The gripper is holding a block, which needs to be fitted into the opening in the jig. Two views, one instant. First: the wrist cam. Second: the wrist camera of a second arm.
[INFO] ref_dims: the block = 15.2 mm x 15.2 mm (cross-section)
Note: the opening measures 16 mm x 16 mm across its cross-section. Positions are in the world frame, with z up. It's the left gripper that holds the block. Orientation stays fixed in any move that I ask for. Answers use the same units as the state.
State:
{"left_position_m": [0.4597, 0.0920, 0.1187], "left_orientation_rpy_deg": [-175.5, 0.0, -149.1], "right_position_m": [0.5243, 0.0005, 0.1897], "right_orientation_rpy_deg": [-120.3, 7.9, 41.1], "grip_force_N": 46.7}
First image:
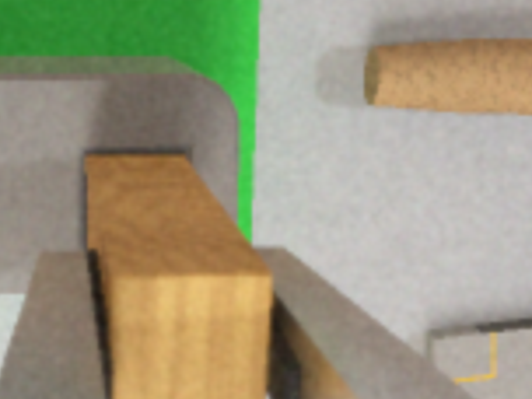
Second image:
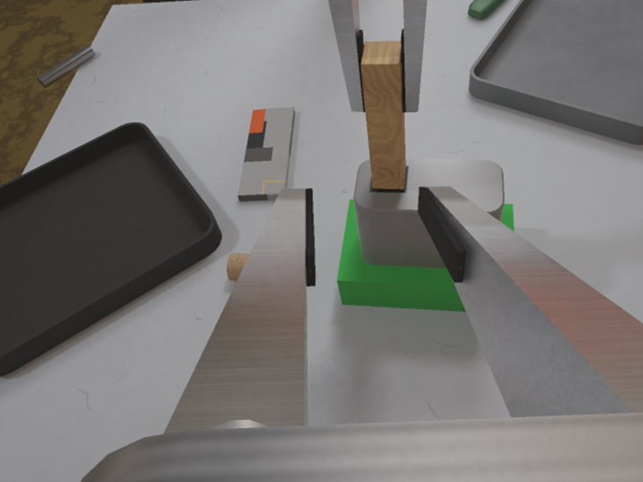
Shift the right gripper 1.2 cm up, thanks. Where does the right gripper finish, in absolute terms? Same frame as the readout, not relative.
[0.5243, 0.0005, 0.2017]

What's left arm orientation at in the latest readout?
[-175.5, 0.0, -149.1]
